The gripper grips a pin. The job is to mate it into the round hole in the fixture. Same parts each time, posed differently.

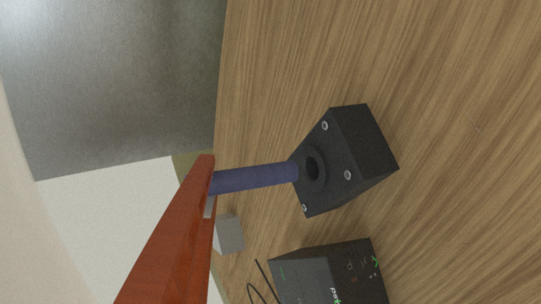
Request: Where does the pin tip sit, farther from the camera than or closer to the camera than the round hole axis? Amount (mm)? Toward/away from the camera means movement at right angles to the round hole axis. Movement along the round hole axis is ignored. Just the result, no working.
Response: closer, 2 mm

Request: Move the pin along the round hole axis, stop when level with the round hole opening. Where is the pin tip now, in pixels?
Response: (311, 166)

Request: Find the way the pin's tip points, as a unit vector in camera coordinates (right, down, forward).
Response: [0.89, -0.11, 0.43]

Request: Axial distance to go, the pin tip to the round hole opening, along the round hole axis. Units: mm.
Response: 10 mm

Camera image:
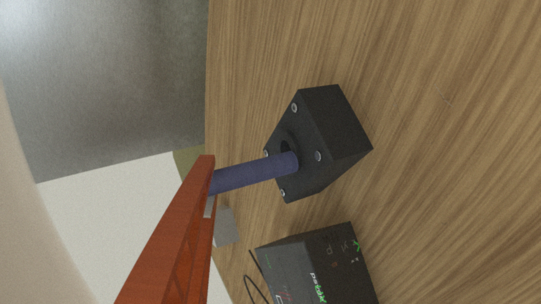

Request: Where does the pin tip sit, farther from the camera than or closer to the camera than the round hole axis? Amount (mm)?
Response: closer, 7 mm

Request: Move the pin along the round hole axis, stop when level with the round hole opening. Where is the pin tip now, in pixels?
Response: (293, 161)

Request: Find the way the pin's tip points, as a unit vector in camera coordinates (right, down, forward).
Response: [0.88, -0.22, 0.41]

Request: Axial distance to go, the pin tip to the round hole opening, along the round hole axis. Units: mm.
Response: 1 mm

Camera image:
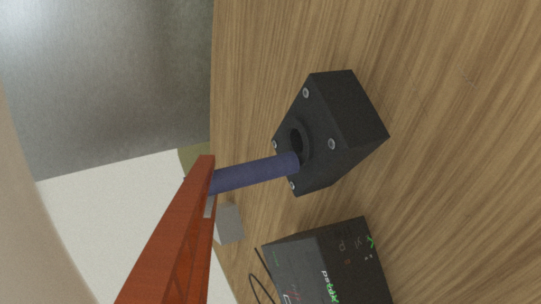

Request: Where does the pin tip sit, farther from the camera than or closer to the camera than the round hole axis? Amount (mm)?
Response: farther, 1 mm

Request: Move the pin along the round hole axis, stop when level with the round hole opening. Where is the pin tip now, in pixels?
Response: (298, 160)

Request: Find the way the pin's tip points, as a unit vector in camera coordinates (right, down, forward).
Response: [0.91, -0.22, 0.36]

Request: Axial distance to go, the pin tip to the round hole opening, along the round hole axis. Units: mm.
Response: 2 mm

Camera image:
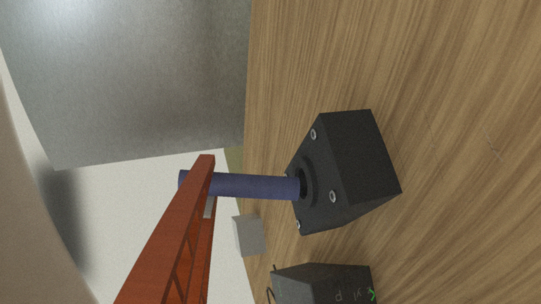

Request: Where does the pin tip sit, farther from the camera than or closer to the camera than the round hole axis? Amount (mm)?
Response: farther, 2 mm

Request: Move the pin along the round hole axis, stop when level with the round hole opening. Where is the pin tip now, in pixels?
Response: (300, 188)

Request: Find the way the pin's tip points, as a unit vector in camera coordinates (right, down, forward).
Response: [0.99, 0.07, 0.13]

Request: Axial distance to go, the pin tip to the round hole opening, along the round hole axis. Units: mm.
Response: 1 mm

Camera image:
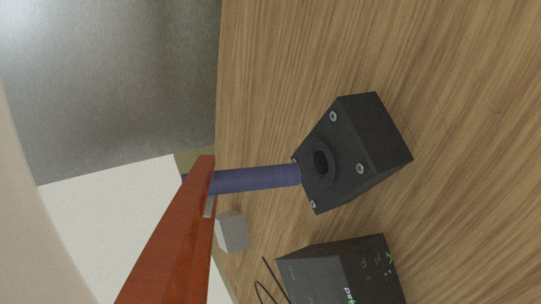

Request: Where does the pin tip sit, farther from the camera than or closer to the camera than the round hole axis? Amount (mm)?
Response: farther, 1 mm

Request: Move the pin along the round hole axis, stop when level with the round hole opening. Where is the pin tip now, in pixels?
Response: (319, 167)

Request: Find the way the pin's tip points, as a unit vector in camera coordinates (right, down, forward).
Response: [0.96, -0.09, 0.25]

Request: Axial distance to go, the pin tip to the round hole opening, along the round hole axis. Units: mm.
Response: 12 mm

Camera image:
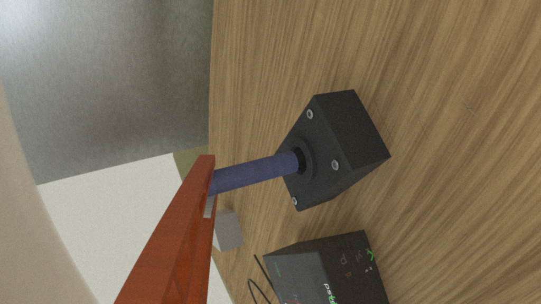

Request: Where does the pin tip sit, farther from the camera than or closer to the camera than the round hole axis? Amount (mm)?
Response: 0 mm

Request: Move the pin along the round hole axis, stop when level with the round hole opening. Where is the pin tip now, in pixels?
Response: (297, 160)

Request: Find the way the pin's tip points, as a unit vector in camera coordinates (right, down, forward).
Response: [0.88, -0.22, 0.41]

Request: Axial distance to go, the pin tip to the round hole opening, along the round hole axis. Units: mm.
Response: 3 mm

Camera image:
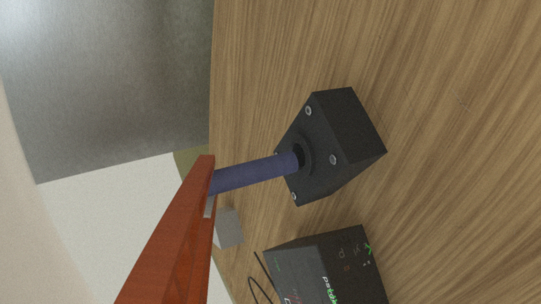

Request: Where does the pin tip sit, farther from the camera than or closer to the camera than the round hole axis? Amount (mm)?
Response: closer, 3 mm

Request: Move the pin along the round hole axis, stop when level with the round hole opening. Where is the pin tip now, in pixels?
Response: (301, 159)

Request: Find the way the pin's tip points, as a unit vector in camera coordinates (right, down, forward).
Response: [0.88, -0.22, 0.41]

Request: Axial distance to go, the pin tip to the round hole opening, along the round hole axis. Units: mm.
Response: 5 mm

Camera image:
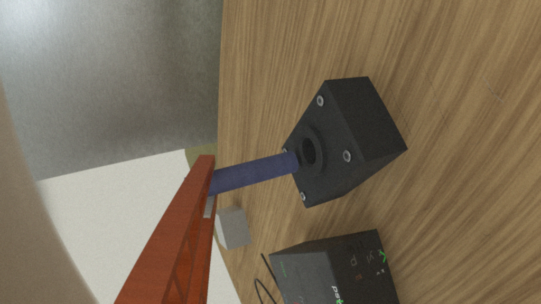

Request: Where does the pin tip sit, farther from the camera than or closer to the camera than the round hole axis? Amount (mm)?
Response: farther, 11 mm

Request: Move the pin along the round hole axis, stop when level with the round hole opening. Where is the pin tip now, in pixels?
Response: (296, 160)

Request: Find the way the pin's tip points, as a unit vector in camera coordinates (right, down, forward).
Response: [0.88, -0.22, 0.41]

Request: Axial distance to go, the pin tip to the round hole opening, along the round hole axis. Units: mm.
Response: 2 mm
